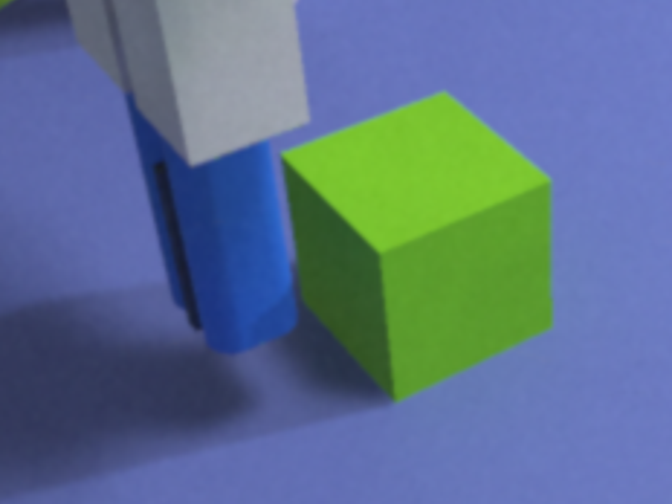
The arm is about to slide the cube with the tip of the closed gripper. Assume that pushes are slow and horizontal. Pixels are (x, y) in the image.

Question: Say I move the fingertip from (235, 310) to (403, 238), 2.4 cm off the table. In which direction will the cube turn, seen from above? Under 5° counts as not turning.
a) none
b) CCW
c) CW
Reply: a
